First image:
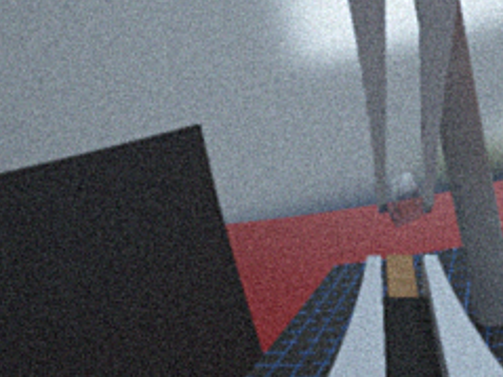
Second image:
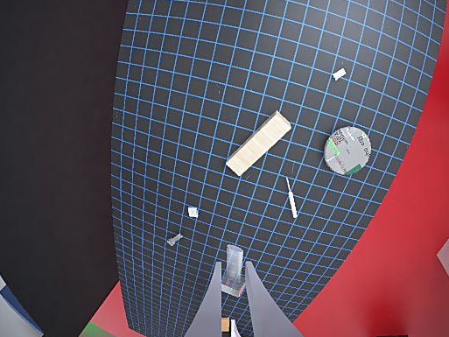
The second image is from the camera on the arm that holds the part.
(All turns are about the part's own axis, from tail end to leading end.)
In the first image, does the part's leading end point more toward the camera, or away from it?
Toward
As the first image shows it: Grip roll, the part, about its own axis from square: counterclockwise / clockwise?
Counterclockwise
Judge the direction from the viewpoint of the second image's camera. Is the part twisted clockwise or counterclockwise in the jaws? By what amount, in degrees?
28 degrees clockwise
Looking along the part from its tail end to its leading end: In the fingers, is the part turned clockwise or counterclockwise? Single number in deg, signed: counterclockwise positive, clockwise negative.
-28
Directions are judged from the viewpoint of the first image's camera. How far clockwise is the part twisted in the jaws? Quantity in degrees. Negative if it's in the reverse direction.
-28
